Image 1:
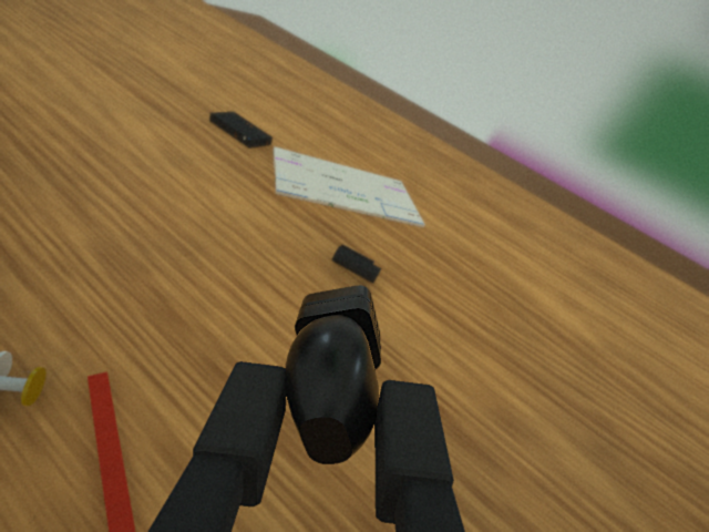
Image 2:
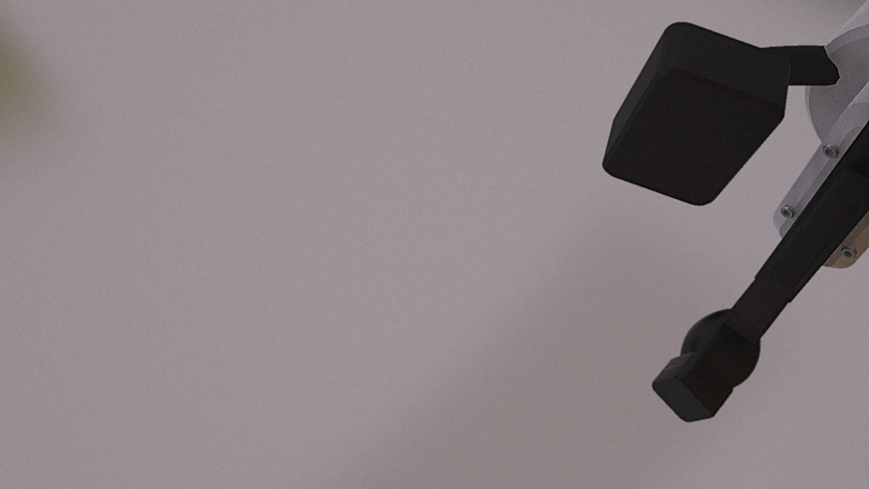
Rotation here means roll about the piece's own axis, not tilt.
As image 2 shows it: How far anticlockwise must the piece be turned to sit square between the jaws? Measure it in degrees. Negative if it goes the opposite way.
20
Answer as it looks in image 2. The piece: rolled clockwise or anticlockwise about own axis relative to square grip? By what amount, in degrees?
clockwise, 20°
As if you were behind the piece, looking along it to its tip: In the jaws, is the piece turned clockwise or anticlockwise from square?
anticlockwise
